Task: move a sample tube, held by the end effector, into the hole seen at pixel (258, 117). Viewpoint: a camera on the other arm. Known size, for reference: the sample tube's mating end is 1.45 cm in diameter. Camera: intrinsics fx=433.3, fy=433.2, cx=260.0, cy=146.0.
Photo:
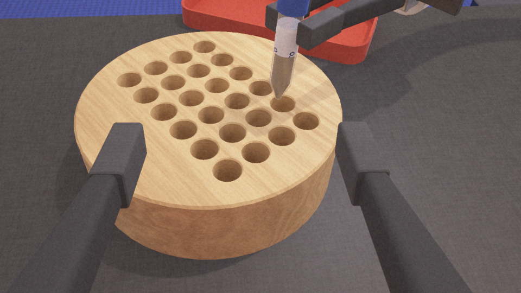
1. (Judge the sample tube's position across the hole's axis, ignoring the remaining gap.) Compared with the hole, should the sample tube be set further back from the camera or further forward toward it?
Further forward
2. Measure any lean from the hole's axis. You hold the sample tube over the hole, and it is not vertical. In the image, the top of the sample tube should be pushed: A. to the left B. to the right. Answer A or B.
A
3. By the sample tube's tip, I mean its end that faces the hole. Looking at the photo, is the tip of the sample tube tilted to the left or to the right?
To the left.
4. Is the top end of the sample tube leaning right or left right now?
Right
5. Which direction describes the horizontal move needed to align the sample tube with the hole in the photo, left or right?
Left
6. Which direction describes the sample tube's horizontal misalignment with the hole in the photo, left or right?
Right
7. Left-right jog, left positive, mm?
12.0 mm
